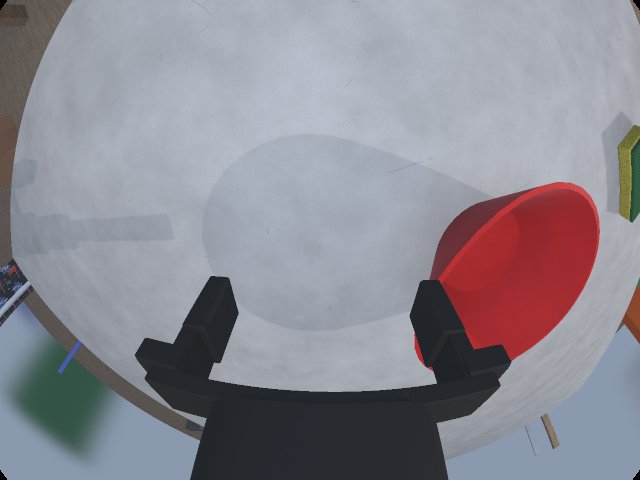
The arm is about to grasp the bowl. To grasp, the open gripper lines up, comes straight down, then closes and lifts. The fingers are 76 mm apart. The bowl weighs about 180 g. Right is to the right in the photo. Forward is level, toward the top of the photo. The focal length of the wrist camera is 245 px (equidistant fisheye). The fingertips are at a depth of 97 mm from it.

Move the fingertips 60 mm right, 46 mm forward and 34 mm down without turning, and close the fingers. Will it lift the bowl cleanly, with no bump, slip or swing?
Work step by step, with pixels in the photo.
Open fingertips: [375, 168] and [507, 183]
Their height above the table: 43 mm
Way in: a finger hits the bowl at [548, 184].
Answer: No.
